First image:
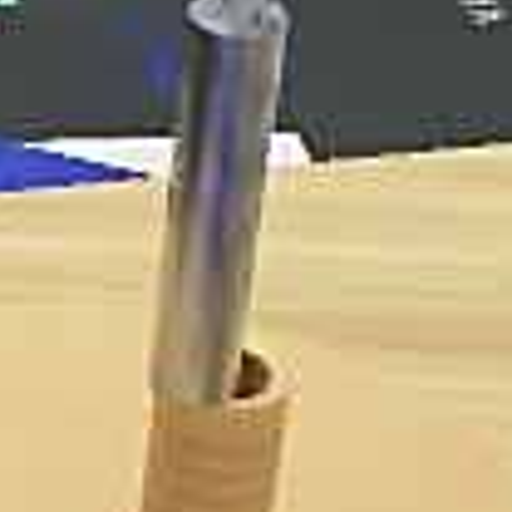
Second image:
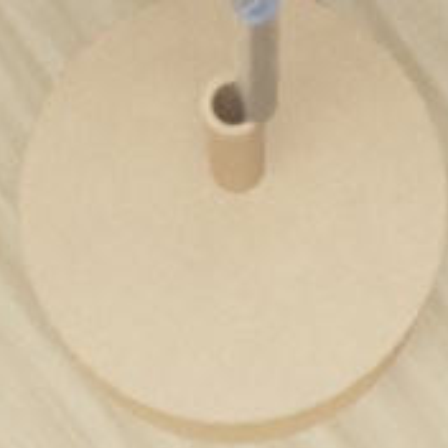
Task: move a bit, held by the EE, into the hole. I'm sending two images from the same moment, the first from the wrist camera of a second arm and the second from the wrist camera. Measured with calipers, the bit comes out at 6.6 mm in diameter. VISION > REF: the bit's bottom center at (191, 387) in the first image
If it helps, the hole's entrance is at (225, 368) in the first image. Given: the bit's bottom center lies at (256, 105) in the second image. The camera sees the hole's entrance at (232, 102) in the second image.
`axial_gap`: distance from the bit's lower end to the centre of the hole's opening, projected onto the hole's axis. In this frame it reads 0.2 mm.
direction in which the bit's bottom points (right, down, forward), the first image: [-0.04, 0.87, 0.49]
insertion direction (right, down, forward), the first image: [-0.04, 0.88, 0.48]
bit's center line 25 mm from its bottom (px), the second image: (256, 21)
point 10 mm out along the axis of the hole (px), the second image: (230, 72)
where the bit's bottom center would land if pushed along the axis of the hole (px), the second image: (256, 105)
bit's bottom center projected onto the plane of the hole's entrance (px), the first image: (191, 389)
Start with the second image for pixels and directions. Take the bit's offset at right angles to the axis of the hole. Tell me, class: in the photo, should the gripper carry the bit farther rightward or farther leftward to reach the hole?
It should carry it farther leftward.
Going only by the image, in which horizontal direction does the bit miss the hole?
Rightward
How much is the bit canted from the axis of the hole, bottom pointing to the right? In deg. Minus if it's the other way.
-0.7
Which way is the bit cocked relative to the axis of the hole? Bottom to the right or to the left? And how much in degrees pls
left, 0.7°
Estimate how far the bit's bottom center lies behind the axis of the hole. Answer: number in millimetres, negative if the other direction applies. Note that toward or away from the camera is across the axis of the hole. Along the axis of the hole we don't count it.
-0.7
